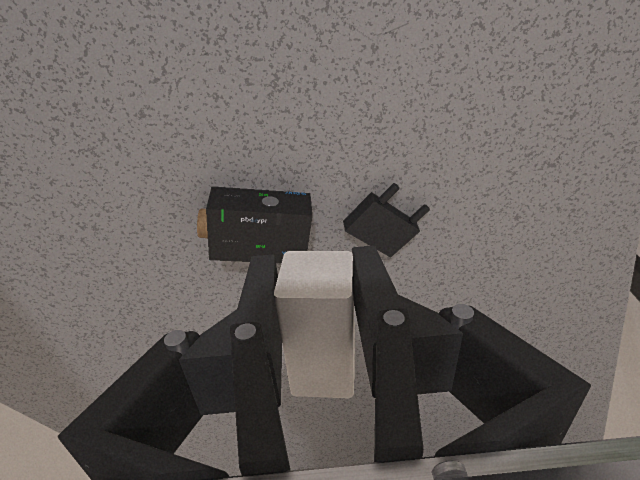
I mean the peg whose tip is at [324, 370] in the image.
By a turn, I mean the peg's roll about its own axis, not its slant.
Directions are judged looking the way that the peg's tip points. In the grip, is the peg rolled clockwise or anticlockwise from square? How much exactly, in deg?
9° clockwise
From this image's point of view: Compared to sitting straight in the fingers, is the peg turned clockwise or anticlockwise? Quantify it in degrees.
9° clockwise
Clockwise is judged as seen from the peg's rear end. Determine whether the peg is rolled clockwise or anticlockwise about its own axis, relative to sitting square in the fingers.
clockwise
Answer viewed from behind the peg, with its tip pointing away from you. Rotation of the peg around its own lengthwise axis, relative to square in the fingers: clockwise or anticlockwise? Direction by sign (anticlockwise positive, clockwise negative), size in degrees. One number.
-9
